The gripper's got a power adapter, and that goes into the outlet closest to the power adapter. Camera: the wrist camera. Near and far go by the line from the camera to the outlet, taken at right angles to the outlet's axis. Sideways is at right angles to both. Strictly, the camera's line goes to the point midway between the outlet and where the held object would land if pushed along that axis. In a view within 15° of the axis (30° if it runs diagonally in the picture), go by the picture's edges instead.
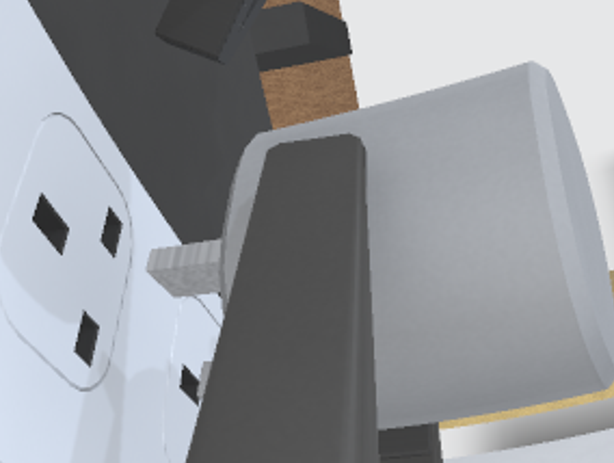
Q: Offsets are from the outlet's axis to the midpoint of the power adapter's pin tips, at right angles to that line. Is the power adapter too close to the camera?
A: No.
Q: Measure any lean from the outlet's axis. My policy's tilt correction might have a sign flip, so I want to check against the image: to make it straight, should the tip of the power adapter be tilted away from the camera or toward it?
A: The tip should be tilted toward the camera.
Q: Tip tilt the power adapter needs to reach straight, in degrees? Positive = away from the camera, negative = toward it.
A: -8°
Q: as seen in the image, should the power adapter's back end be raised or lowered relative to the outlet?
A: it should be lowered.
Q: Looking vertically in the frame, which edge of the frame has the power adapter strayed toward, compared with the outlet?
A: The bottom edge
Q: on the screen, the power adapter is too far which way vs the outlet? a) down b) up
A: a
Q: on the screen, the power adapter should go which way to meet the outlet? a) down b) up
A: b
